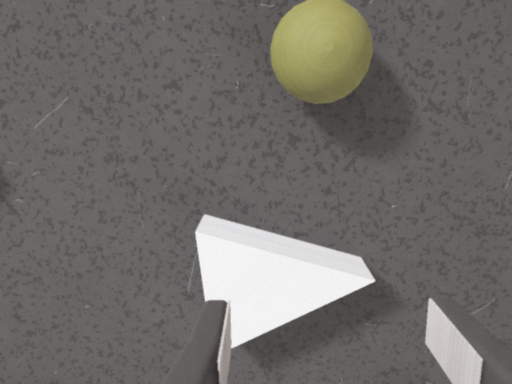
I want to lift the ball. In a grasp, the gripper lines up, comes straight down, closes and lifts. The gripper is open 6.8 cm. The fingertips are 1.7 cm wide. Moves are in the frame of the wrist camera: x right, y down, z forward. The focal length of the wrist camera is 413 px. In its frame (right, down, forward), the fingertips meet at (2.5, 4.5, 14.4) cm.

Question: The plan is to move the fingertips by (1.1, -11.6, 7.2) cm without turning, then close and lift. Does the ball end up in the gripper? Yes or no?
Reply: Yes

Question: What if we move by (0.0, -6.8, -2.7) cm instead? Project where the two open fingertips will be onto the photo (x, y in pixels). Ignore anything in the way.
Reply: (225, 114) and (466, 110)

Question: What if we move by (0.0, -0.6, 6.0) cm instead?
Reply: (238, 271) and (376, 270)
